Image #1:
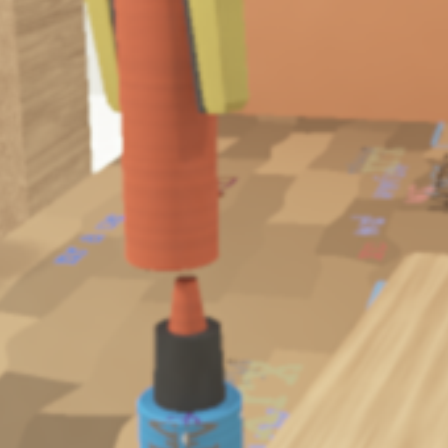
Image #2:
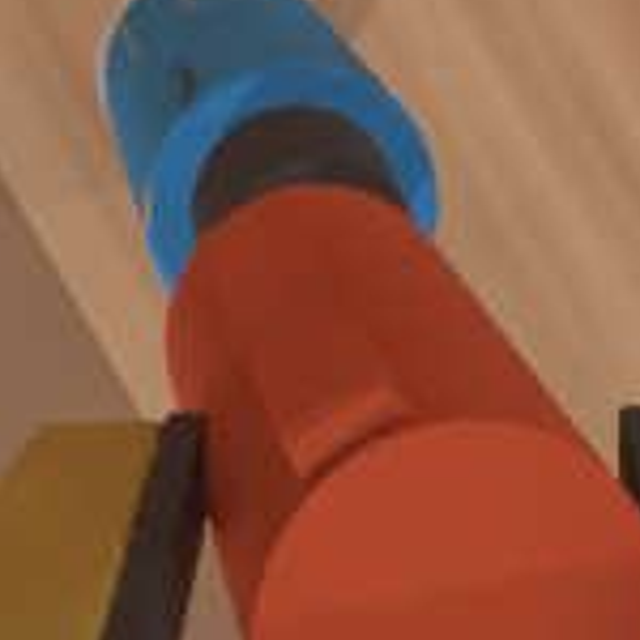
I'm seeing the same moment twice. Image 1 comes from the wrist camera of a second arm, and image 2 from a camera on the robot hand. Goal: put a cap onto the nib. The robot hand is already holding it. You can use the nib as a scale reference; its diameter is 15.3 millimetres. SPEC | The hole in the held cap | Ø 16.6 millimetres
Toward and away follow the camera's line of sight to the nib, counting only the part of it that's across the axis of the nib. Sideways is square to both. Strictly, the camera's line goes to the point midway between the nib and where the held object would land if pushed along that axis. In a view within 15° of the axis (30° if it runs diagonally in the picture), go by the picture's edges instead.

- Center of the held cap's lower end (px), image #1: [172, 256]
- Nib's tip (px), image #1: [186, 278]
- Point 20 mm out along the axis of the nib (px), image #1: [182, 183]
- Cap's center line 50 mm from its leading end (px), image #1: [165, 7]
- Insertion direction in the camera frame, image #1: [-0.01, 0.96, 0.29]
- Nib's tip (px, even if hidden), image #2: [341, 292]
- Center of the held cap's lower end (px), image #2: [313, 333]
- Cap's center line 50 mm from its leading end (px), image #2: [444, 594]
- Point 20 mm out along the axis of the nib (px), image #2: [387, 374]
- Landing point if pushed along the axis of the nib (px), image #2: [304, 315]
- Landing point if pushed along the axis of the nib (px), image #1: [173, 277]
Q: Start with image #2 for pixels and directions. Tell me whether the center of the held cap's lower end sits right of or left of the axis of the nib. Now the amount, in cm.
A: Left, 0.27 cm
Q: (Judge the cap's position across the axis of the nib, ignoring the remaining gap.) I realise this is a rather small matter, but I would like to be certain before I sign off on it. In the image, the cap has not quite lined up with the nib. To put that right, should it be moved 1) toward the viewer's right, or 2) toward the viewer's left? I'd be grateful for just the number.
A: 1
